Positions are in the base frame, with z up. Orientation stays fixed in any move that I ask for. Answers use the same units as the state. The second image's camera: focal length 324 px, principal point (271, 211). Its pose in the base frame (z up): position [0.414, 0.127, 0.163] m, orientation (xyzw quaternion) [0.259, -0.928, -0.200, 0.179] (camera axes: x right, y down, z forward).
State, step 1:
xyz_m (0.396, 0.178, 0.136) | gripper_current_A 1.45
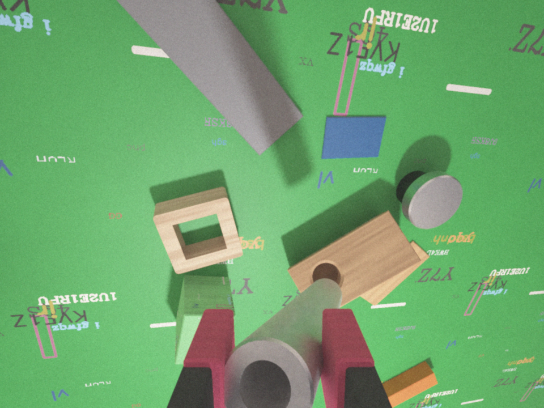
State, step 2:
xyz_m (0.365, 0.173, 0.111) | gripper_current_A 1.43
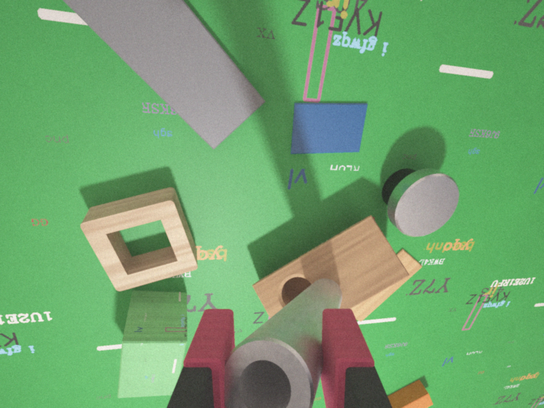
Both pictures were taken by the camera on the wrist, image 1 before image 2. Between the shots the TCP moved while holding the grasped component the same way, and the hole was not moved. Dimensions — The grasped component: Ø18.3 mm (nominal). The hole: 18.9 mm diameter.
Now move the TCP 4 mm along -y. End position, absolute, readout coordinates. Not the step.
(0.365, 0.169, 0.111)

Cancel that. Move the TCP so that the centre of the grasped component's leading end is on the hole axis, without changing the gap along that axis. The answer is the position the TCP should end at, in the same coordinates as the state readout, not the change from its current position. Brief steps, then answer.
Now at (0.365, 0.173, 0.111)
Move by (0.011, 0.009, -0.005)
x: 0.365 + 0.011 = 0.376
y: 0.173 + 0.009 = 0.182
z: 0.111 - 0.005 = 0.106
So: (0.376, 0.182, 0.106)

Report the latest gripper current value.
1.43 A
